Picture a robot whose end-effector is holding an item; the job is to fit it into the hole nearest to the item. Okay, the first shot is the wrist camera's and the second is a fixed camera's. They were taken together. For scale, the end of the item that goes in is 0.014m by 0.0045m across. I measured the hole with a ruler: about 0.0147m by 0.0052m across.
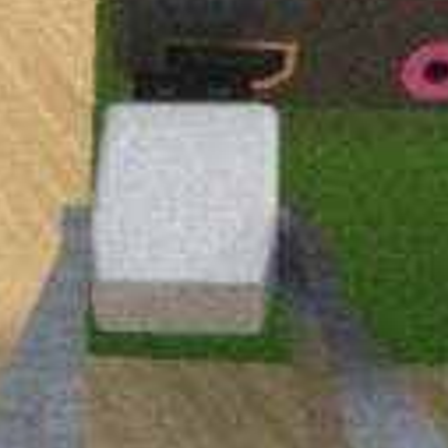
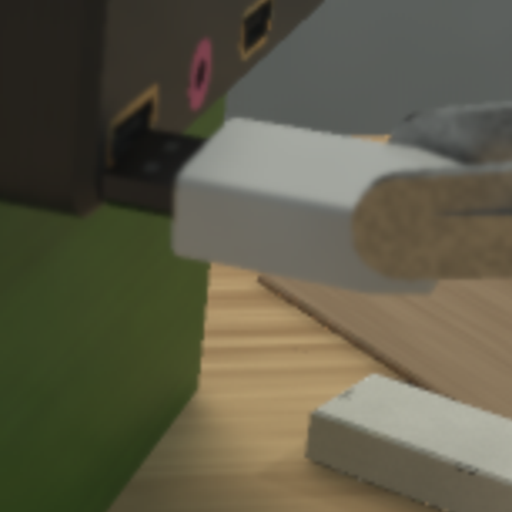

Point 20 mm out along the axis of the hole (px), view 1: (227, 178)
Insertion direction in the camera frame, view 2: [-0.93, -0.18, 0.33]
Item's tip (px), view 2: (123, 169)
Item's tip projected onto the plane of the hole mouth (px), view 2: (119, 168)
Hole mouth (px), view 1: (224, 63)
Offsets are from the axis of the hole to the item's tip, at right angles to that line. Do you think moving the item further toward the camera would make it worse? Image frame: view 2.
Yes
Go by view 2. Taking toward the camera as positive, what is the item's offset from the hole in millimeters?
2.2 mm
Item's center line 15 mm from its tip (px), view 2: (255, 193)
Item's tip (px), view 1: (194, 84)
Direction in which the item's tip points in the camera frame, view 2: [-0.91, -0.19, 0.37]
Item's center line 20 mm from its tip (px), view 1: (186, 198)
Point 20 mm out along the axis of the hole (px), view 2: (310, 163)
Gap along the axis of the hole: 0.4 mm
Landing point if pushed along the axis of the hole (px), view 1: (194, 82)
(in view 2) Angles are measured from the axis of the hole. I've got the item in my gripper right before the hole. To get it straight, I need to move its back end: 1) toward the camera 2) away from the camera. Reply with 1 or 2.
2
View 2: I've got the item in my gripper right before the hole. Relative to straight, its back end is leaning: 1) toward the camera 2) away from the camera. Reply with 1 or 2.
1
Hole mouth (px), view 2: (131, 133)
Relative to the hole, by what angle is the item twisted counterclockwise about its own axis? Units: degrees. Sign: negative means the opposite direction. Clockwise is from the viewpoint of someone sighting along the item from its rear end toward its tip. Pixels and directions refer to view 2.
5
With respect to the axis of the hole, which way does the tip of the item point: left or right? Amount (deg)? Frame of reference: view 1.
2° right
